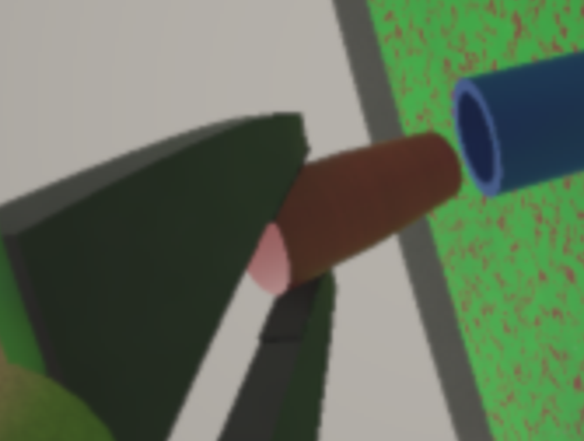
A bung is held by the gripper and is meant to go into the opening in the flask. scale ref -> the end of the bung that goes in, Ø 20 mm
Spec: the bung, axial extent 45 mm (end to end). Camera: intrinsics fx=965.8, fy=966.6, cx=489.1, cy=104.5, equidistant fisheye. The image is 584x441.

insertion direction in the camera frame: [0.92, -0.23, 0.33]
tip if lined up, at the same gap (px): (430, 149)
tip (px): (438, 165)
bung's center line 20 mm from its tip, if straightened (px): (346, 188)
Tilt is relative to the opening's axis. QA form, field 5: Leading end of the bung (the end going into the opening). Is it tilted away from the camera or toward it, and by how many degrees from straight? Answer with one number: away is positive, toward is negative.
21°
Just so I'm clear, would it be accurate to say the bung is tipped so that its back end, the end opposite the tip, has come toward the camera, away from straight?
Yes
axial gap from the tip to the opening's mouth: 10.5 mm
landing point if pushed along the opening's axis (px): (484, 152)
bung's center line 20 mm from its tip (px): (362, 197)
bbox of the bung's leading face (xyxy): [414, 130, 462, 199]
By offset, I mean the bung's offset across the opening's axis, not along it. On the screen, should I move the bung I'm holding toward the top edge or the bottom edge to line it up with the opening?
top
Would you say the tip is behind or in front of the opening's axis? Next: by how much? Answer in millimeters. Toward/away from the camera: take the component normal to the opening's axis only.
Hard to tell from this view: somewhere between 8.0 mm in front and 3.0 mm behind. I'd look again from closer, or from another side.
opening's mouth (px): (475, 138)
